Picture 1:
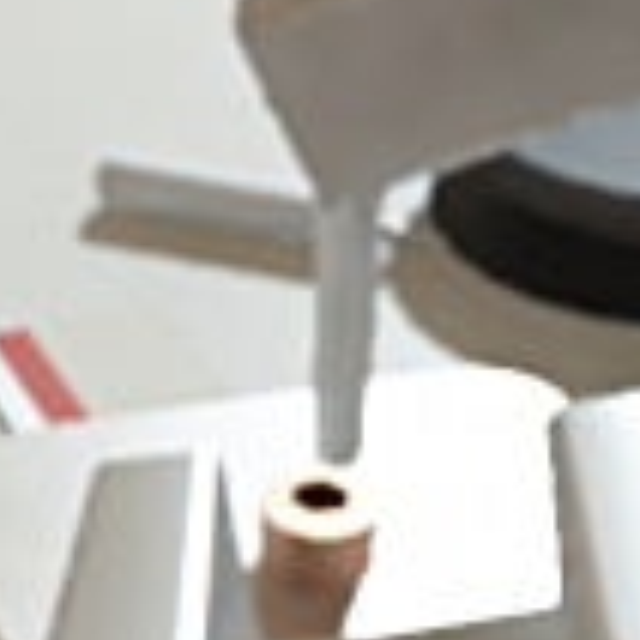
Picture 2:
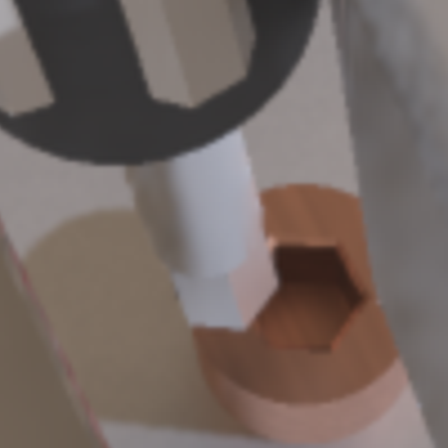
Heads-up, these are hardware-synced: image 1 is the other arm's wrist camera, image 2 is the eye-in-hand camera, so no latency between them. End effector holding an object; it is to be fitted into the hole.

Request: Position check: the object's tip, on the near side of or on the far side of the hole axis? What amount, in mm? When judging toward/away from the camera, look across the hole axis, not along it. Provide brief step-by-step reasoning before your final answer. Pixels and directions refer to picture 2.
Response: Picture 2: leading end at (223, 282), hole at (302, 292)
Picture 1: leading end at (338, 457), hole at (320, 496)
Let g be the gap along the axis, d the offset away from picture 2's camera, and s the offset to the right in picture 2
s ≈ -4.3 mm
In picture 2 it looks 0.9 mm out along the axis: 0.3 g + 0.95 d + 0.04 s = 0.9
In picture 1 it looks 4.1 mm out along the axis: 0.8 g + 0.6 s = 4.1
Solving: g = 8.4 mm, d = -1.5 mm
Final answer: Near side, 1.5 mm
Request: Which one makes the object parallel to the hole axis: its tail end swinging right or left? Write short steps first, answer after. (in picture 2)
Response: Leading end at (223, 282)
30 mm back along its center line: (157, 79)
If it were straight, that would be at (192, 83)
The difference has a component of 33.8 px left
At about 21.51 px/mm, that's 33.8 / 21.51 = 1.6 mm
Its tail end leans asin(1.6 / 30) = 3° that way, so its leading end points right
Final answer: Right
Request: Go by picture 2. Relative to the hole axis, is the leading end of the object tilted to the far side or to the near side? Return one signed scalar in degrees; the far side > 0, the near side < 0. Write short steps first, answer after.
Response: If it were straight, the object would be seen about 18° from end-on
It's seen about 19° from end-on
Its tail end leans 19 - 18 = 1° to the far side, so its leading end points to the near side
Final answer: -1
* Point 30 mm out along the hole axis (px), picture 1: (336, 250)
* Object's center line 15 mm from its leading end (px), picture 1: (344, 337)
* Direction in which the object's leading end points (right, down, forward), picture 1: [-0.05, 0.74, 0.67]
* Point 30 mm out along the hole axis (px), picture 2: (286, 105)
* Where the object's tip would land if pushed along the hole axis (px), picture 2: (230, 327)
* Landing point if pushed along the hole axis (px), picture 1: (333, 521)
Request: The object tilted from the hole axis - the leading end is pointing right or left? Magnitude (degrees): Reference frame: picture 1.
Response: Right, 1°
